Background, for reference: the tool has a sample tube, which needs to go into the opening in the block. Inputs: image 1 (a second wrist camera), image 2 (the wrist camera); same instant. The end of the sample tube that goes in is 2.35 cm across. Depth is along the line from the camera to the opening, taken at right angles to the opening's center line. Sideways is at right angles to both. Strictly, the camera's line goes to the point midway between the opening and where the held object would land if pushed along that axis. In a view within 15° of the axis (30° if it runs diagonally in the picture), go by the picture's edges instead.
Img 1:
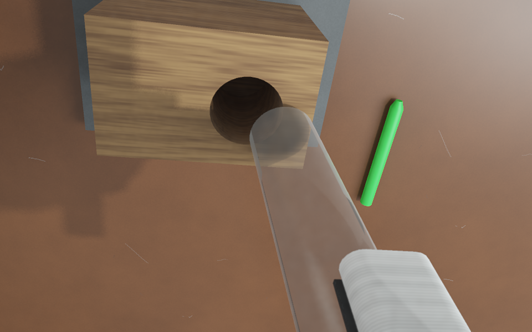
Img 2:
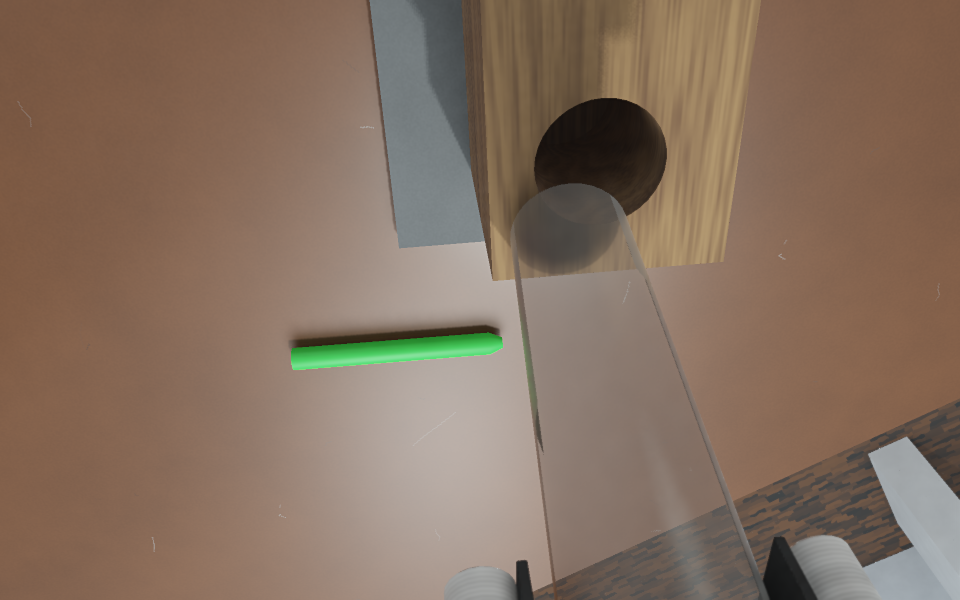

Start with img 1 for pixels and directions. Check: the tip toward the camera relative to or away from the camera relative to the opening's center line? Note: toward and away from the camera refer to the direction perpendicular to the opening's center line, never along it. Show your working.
Img 1: tip at [281, 134], opening at [246, 112]
Img 2: tip at [568, 233], opening at [600, 164]
Let g be the gap along the axis, d the offset away from img 1's camera, and s the offset to the right in img 1
s ≈ 10.7 mm
In img 1 it looks 9.4 mm out along the axis: 0.41 g + 0.91 d - 0.08 s = 9.4
In img 2 it looks 8.4 mm out along the axis: 0.43 g - 0.2 d + 0.88 s = 8.4
Solving: g = 2.4 mm, d = 10.2 mm
Answer: Away
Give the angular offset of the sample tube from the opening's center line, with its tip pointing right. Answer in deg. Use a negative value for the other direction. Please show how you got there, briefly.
Tip at [281, 134]
50 mm back along its center line: [317, 231]
If it were straight, that would be at [304, 223]
The difference has a component of 12.2 px right
At about 3.83 px/mm, that's 12.2 / 3.83 = 3.2 mm
Its rear end leans asin(3.2 / 50) = 4° that way, so its tip points left
Answer: -4
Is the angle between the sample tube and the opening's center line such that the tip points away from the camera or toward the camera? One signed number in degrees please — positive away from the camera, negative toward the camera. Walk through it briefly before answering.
If it were straight, the sample tube would be seen about 28° from end-on
It's seen about 33° from end-on
Its rear end leans 33 - 28 = 5° away from the camera, so its tip points toward the camera
Answer: -5
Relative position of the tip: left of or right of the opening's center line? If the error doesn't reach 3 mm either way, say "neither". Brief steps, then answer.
Tip at [281, 134], opening at [246, 112]
Gap along the axis ≈ 2.5 mm
Pushed straight in, it lands at [280, 131]
Its miss has a component of 29.7 px right
Scale that way ≈ 2.78 px/mm
Offset = 29.7 / 2.78 = 10.7 mm
Answer: Right
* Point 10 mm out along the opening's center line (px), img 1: [248, 124]
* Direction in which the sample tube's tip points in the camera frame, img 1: [-0.16, -0.57, 0.80]
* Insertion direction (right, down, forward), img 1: [-0.09, -0.52, 0.85]
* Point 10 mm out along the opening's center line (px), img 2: [612, 184]
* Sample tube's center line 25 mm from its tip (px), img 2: [586, 309]
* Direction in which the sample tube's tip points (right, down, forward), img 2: [-0.03, -0.60, 0.80]
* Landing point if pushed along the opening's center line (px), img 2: [566, 228]
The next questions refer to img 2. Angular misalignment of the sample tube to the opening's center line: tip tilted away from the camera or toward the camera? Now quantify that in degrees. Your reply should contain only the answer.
3° toward
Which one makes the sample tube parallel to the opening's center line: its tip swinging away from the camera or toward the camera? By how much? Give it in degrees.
3° away
